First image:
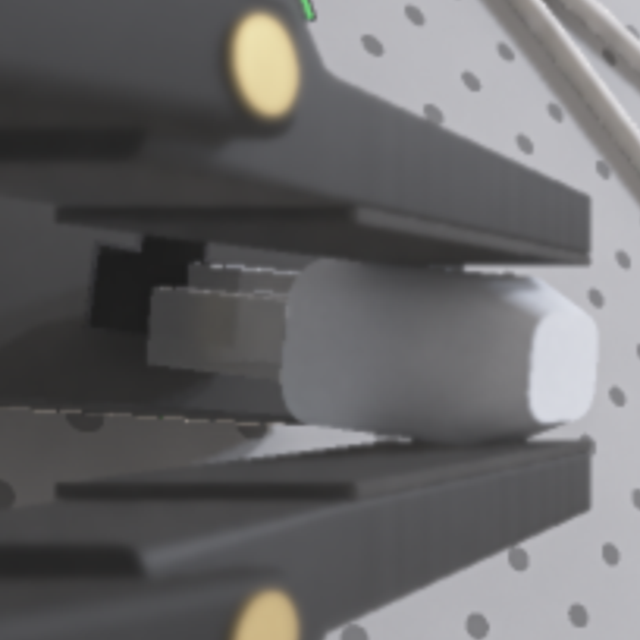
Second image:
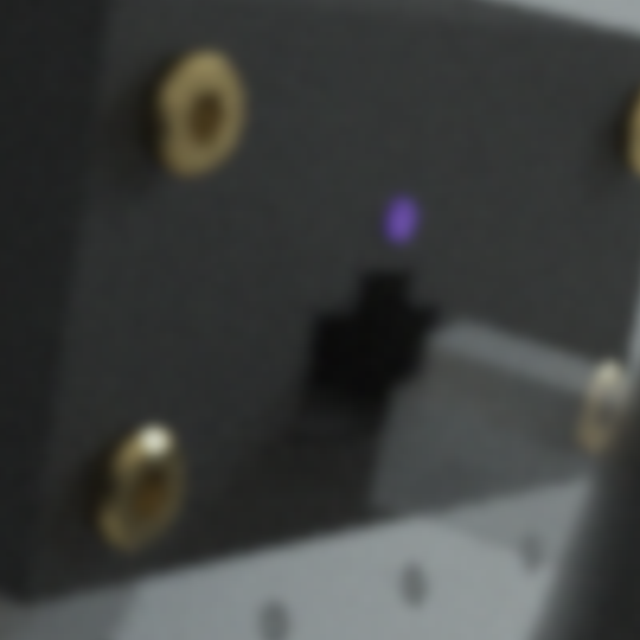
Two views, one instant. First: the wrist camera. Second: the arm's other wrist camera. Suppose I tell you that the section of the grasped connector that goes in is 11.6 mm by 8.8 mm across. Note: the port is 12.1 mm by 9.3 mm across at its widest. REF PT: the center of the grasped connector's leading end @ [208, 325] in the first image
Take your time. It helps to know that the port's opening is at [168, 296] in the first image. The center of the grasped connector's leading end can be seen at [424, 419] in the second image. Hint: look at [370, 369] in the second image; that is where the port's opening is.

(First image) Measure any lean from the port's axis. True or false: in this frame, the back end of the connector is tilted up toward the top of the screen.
False
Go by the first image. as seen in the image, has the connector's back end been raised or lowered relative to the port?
it's been lowered.
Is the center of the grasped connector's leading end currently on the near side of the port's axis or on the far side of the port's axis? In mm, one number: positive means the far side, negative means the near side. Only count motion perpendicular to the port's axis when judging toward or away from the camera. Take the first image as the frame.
1.7
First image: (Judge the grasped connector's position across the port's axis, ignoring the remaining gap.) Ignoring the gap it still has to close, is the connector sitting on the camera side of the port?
No
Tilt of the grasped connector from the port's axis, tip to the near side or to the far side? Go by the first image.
Near side
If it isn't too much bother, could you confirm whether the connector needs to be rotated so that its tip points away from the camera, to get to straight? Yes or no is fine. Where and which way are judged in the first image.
Yes
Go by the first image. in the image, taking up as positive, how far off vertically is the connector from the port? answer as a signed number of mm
-2.7 mm
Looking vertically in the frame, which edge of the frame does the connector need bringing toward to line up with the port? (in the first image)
The top edge
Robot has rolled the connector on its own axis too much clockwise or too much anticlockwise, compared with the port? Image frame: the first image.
anticlockwise
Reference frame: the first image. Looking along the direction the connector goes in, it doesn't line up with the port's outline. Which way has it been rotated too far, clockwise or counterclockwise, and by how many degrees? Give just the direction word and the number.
counterclockwise 6
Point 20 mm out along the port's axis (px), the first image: [316, 292]
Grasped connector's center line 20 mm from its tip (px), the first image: [392, 347]
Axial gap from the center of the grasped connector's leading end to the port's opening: 2.7 mm
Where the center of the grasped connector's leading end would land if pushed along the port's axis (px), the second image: [385, 406]
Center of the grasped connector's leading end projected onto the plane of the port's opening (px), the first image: [189, 326]
